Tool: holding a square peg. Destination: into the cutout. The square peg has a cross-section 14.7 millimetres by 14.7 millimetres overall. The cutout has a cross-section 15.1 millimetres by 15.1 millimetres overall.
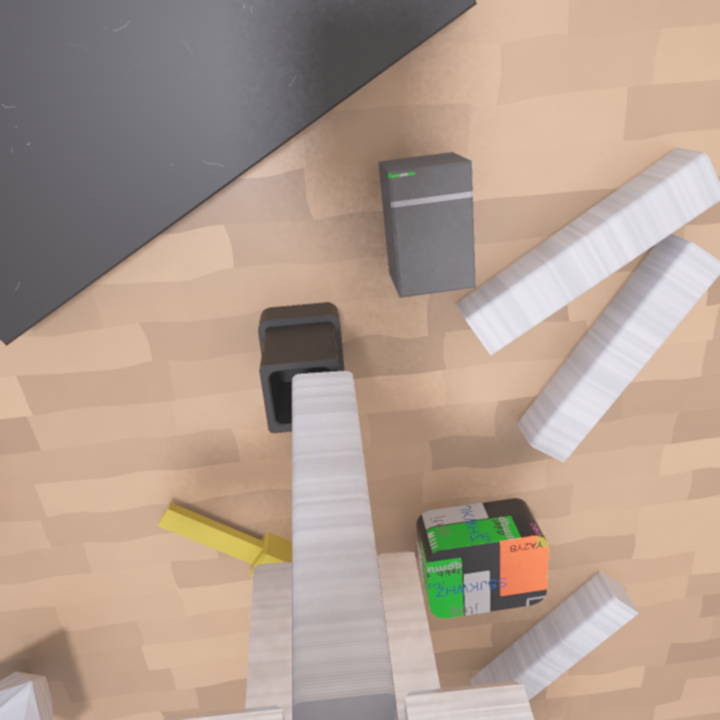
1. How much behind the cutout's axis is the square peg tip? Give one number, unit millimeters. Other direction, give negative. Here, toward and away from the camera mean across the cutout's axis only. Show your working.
Leading end at (323, 396), cutout at (302, 397)
Gap along the axis ≈ 1.7 mm
Pushed straight in, it lands at (323, 392)
Its miss has a component of 3.5 px toward the viewer
Scale that way ≈ 3.51 px/mm
Offset = 3.5 / 3.51 = 1.0 mm
So: -1.0
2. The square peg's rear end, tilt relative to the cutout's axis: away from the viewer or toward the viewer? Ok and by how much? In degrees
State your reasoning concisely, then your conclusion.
If it were straight, the square peg would be seen about 29° from end-on
It's seen about 40° from end-on
Its rear end leans 40 - 29 = 11° away from the viewer, so its leading end points toward the viewer
So: 11 degrees away
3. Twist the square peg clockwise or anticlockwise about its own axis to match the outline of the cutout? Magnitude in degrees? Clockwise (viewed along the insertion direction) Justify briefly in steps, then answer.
Across its leading end, its midline runs from (294, 398) to (353, 394)
Matched to the cutout, that would run from (294, 398) to (353, 393)
So it's rolled about 2° clockwise
So: 2 degrees anticlockwise
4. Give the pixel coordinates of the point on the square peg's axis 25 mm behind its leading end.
(328, 471)
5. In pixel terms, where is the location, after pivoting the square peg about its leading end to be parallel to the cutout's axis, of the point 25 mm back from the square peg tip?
(327, 452)
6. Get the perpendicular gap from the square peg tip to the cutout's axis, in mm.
5.4
